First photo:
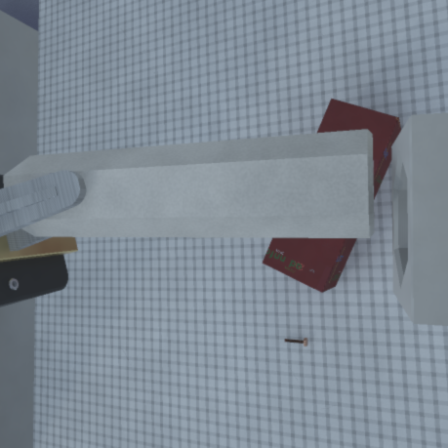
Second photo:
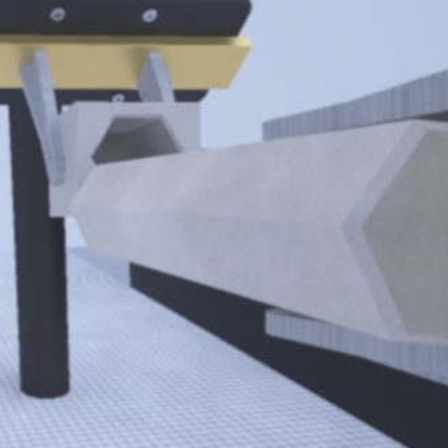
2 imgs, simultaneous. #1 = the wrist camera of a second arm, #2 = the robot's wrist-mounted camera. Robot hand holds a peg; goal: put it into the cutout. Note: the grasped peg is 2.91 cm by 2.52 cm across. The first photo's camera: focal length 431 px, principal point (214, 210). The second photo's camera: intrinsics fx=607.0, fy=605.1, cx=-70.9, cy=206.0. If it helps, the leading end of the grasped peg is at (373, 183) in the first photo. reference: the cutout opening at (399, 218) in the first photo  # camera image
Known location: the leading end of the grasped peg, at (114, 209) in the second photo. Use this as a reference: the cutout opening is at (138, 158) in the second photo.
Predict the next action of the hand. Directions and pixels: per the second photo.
Swing the peg's rear end 3° up in the image, pivoting on its leading end. Turn it 5° counterclockwise, as seen from its rear end. Shift the peg 14 mm up in the image and 12 mm farther from the camera. Then guide it straight in.
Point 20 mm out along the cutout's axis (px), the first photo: (309, 219)
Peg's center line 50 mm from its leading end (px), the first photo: (199, 190)
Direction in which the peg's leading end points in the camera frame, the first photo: [0.94, -0.02, -0.35]
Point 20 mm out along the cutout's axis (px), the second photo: (165, 149)
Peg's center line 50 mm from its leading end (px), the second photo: (193, 215)
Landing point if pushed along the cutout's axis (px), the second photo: (109, 209)
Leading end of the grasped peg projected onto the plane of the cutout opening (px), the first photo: (392, 183)
